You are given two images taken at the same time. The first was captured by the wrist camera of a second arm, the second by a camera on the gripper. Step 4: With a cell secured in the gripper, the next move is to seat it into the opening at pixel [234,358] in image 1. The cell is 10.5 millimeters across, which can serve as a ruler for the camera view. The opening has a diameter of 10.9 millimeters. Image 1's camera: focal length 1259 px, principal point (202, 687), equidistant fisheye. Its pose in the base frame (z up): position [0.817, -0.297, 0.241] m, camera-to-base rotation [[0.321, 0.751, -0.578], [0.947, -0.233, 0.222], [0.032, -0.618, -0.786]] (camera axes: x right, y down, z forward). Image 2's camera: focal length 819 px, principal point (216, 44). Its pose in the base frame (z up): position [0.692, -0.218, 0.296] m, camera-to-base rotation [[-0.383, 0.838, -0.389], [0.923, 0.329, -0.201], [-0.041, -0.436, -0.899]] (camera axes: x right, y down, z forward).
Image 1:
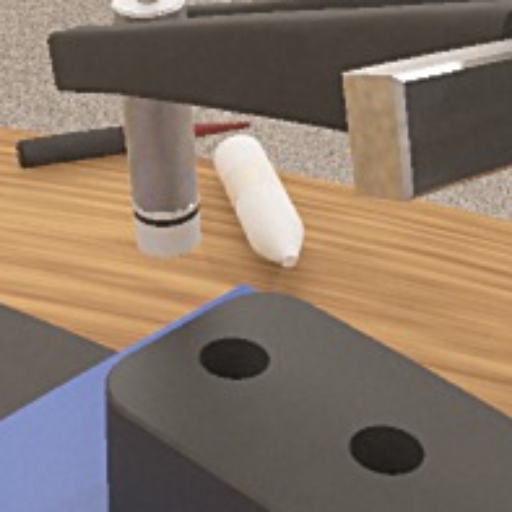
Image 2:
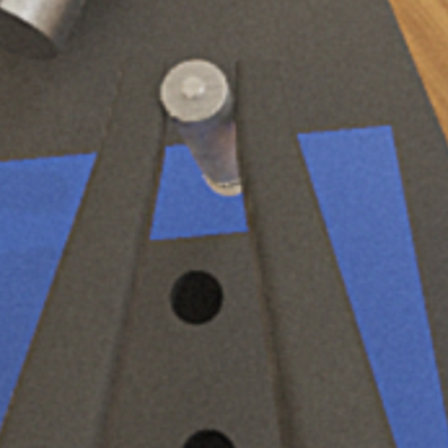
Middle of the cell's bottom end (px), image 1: (169, 240)
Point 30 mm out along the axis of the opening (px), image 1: (244, 188)
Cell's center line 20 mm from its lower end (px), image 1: (160, 137)
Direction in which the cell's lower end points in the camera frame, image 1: [0.05, 0.56, 0.83]
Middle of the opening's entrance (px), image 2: (196, 297)
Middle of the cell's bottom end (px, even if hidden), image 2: (230, 171)
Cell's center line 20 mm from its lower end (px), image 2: (215, 139)
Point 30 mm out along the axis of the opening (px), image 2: (185, 269)
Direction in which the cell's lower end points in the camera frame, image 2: [0.15, 0.43, 0.89]
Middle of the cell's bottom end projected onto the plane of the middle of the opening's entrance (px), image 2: (231, 181)
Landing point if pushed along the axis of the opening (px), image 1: (168, 276)

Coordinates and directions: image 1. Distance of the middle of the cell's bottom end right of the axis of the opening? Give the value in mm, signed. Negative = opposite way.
-11.0

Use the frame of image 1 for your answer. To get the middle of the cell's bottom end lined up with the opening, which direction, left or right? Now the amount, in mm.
11.0 mm right

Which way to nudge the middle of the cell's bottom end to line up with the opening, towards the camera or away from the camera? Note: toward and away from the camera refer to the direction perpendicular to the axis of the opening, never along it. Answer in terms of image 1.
Towards

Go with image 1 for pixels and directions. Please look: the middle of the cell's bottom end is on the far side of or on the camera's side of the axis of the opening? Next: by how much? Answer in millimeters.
22.6 mm to the far side

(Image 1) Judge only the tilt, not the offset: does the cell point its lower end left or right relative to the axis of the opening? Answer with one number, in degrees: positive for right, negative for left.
4.7

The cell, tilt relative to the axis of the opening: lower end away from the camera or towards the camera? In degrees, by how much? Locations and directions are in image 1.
4.1 degrees away

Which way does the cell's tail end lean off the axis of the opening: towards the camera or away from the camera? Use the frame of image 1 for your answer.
Towards
